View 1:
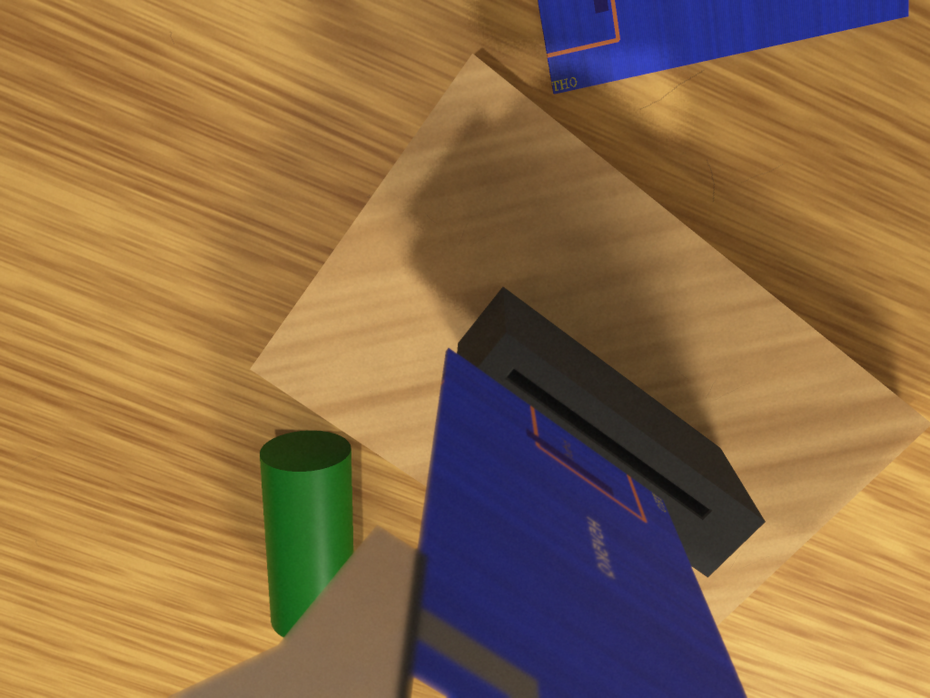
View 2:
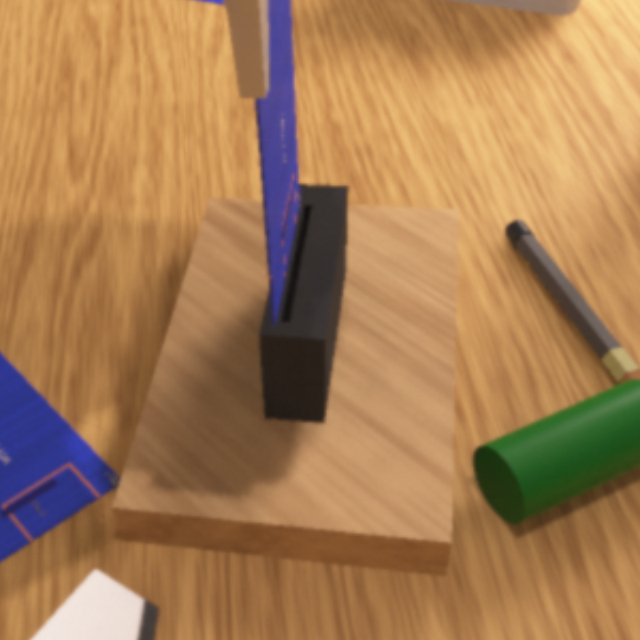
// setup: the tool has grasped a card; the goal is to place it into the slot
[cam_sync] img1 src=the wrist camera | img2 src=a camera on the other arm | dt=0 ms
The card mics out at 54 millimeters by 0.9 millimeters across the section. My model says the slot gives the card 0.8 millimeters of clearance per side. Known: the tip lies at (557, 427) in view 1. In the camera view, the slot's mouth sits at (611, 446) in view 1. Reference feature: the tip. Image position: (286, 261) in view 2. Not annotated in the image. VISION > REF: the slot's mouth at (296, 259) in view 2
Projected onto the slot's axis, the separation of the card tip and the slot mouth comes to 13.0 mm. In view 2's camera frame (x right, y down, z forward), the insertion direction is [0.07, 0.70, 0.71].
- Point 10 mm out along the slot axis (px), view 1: (618, 468)
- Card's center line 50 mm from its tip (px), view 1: (590, 579)
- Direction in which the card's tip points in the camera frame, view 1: [0.02, -0.32, 0.95]
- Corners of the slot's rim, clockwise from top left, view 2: (303, 205), (311, 205), (288, 321), (280, 320)
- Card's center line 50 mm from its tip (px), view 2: (277, 106)
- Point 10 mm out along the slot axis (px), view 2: (296, 233)
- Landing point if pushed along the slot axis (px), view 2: (288, 295)
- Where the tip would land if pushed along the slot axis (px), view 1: (552, 401)
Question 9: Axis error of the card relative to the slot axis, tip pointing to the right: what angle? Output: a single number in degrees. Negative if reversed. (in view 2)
1
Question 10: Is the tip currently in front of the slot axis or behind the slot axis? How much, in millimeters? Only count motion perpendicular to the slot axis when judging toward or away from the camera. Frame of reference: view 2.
In front, 16 mm
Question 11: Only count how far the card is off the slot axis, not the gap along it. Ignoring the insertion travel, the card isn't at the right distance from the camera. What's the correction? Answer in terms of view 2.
Move it farther from the camera.
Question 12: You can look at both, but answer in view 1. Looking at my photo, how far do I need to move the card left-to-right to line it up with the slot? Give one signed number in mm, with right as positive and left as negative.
+10 mm
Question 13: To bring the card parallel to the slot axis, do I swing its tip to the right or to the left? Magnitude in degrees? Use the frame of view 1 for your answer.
Right, 1 deg
